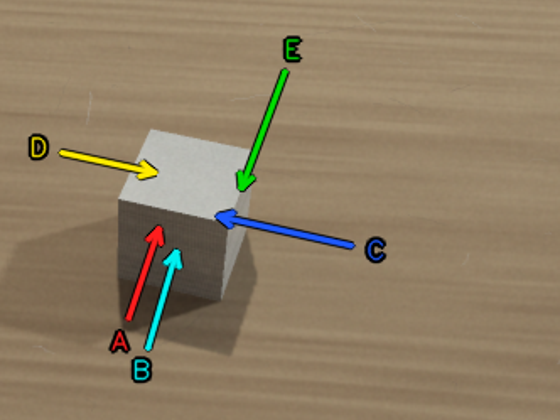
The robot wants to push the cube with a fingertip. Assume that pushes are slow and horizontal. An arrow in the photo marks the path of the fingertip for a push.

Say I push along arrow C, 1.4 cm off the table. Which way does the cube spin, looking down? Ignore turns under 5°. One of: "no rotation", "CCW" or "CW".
no rotation
